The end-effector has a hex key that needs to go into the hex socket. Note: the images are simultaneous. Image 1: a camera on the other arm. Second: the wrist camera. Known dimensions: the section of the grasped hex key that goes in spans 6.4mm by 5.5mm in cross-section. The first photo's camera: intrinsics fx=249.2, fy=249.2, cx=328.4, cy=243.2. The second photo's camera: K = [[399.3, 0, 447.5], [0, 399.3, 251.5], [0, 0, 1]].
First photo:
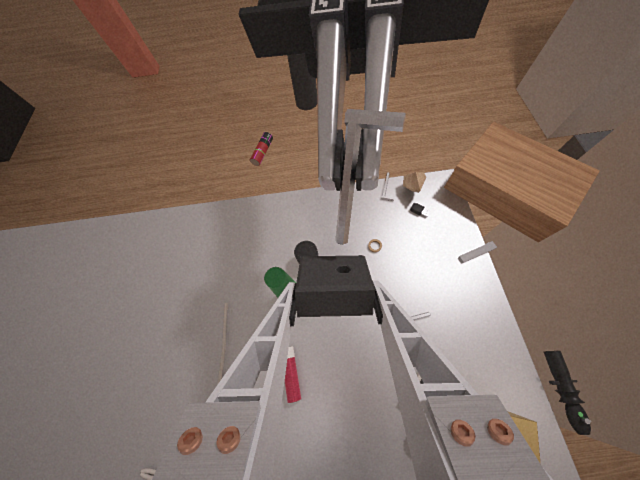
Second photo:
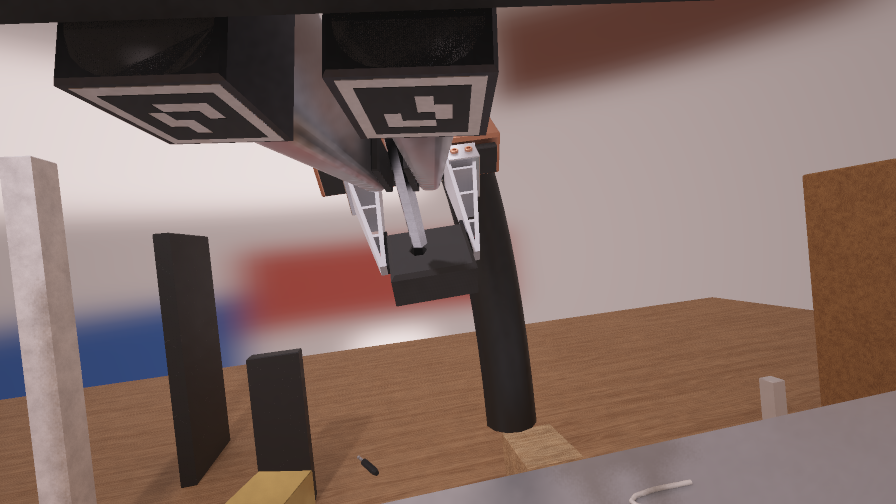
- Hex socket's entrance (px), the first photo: [343, 268]
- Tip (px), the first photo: [341, 242]
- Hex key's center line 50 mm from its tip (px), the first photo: [353, 130]
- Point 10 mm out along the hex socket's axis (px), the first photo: [343, 250]
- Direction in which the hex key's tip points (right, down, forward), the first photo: [-0.07, 0.89, 0.45]
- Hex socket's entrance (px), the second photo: [418, 249]
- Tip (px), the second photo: [419, 243]
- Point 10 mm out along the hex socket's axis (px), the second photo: [415, 230]
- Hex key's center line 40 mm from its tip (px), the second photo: [395, 149]
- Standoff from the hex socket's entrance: 10.1 mm
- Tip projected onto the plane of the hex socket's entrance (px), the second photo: [422, 262]
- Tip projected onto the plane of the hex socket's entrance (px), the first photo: [341, 260]

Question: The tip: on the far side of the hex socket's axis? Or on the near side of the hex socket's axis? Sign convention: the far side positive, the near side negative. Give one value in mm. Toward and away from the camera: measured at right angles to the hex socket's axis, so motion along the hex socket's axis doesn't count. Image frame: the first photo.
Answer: +8.3

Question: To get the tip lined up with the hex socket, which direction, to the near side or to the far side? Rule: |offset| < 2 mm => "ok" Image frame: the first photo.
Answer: Near side

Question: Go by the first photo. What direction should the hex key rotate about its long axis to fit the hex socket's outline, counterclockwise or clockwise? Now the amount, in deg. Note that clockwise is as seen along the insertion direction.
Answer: Counterclockwise, 21.0°

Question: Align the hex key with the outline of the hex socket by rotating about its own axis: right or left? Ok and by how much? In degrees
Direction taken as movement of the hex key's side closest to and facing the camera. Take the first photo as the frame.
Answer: Right, 21.0°

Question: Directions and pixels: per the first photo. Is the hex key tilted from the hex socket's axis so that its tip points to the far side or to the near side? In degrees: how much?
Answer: Near side, 0.3°

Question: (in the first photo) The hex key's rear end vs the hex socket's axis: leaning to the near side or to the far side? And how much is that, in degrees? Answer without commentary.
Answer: Far side, 0.3°

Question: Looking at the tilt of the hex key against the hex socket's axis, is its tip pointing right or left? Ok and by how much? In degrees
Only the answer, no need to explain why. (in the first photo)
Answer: Left, 5.0°

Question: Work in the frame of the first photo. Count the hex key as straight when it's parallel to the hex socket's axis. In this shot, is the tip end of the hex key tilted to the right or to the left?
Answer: It's tilted to the left.

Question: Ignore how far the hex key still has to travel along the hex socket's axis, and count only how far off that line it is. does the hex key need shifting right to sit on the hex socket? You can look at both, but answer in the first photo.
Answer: yes

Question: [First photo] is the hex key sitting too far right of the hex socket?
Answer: no

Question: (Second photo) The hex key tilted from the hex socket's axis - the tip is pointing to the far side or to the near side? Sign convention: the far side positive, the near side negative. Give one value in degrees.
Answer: +0.1

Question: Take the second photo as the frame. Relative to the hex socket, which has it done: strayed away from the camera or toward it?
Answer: toward

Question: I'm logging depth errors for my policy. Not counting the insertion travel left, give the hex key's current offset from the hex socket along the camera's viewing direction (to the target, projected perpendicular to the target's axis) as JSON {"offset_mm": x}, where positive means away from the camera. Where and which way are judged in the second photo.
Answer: {"offset_mm": -8.4}
